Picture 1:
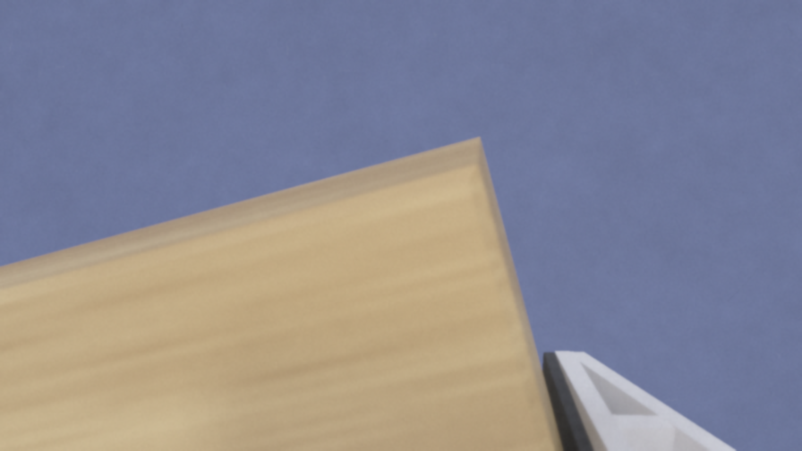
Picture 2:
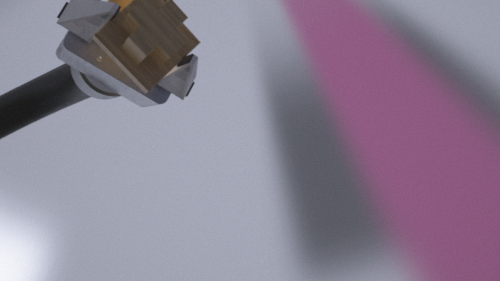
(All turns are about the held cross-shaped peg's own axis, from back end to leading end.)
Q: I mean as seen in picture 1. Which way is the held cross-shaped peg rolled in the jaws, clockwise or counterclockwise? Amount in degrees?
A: 16° counterclockwise
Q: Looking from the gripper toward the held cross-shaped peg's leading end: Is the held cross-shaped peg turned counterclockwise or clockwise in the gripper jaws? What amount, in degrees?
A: 16° counterclockwise
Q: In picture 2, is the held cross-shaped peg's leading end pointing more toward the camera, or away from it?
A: toward
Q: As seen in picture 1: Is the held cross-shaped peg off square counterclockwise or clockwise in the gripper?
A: counterclockwise
